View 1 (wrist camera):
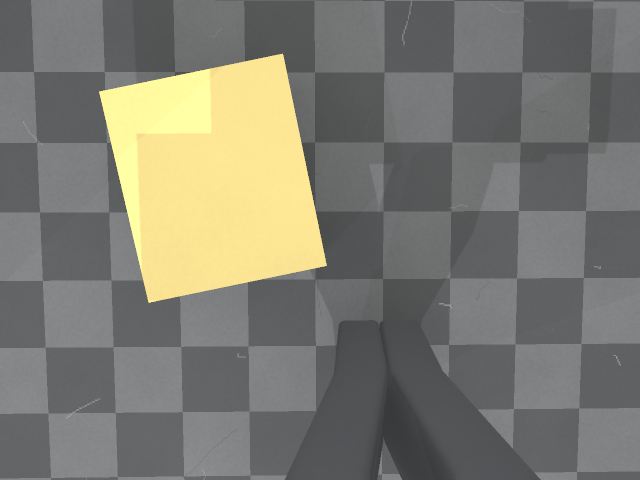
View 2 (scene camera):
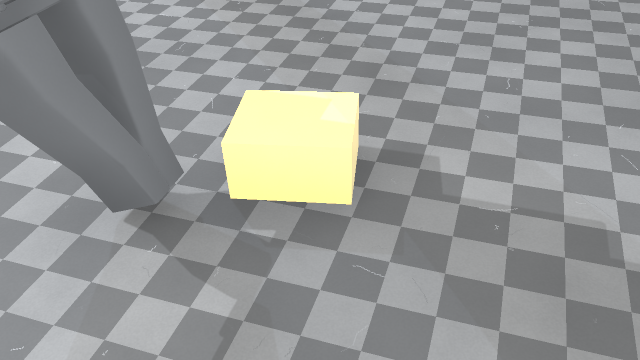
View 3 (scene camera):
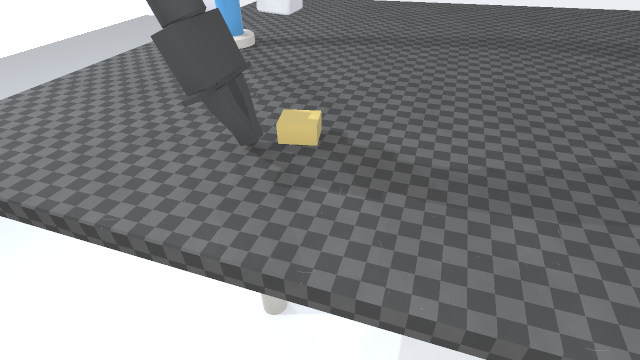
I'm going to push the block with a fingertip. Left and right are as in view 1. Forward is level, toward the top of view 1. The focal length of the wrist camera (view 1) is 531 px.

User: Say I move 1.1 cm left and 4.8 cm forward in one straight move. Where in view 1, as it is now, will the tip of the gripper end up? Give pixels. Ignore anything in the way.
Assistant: [334, 165]

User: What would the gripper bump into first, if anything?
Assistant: The block

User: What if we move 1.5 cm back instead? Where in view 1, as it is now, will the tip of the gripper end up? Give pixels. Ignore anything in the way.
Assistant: [376, 415]
